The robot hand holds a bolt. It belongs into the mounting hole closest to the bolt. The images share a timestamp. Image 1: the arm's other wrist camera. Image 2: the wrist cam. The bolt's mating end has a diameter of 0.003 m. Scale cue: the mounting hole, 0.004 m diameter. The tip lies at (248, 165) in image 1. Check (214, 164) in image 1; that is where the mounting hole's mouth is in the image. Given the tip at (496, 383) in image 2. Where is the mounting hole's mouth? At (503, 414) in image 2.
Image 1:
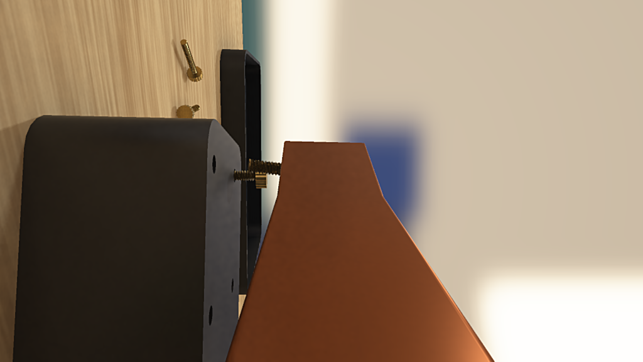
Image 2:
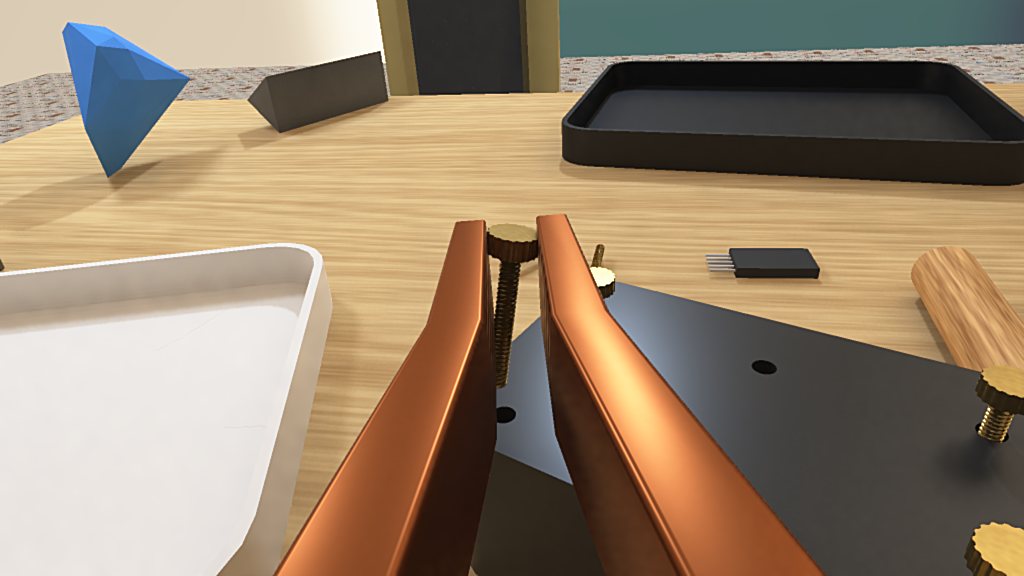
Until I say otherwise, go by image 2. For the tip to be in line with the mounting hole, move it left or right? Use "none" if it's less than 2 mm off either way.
none
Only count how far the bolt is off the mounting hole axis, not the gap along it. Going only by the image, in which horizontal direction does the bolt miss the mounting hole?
Leftward
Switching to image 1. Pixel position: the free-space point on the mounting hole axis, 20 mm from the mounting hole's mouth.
(309, 165)
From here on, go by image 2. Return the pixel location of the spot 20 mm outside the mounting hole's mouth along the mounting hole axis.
(494, 305)
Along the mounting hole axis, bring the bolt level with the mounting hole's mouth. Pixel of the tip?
(500, 420)
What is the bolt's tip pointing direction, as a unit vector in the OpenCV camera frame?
[-0.11, 0.91, 0.40]
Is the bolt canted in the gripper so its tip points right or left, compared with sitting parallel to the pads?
Left
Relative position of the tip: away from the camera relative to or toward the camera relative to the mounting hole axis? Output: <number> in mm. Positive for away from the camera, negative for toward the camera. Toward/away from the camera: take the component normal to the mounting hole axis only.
-1.3
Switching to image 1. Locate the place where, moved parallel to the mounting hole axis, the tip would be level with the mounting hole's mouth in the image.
(212, 165)
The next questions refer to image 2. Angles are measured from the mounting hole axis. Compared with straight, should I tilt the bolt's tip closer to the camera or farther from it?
Farther from the camera.
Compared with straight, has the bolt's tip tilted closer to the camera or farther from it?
Closer to the camera.
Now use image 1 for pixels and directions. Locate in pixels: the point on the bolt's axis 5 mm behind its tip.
(272, 168)
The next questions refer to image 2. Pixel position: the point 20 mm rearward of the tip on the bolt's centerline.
(511, 258)
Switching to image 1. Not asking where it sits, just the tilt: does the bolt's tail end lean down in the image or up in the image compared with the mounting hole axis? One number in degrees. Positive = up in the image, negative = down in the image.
-6
